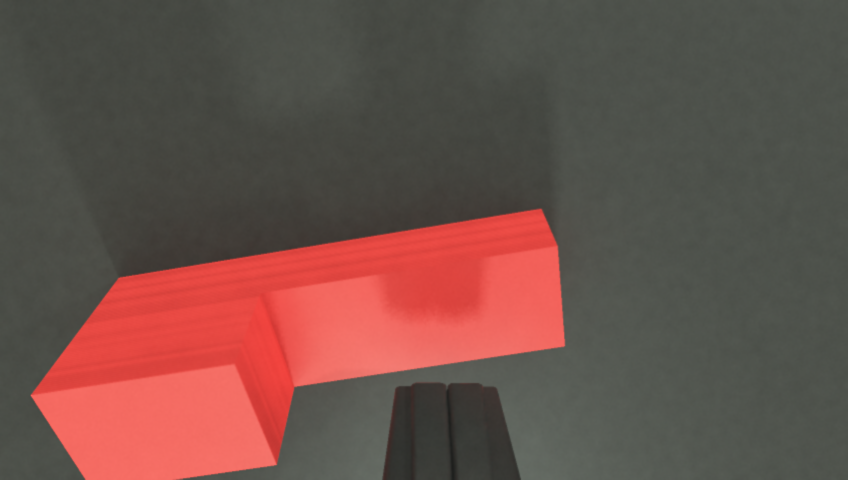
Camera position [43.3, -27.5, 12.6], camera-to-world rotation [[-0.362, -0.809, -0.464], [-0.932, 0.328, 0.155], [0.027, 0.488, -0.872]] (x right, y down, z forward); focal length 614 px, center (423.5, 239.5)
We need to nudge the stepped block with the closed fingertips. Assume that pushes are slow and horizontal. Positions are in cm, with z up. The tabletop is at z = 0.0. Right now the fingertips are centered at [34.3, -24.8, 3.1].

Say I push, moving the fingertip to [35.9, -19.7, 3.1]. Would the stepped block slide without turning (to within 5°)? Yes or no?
No
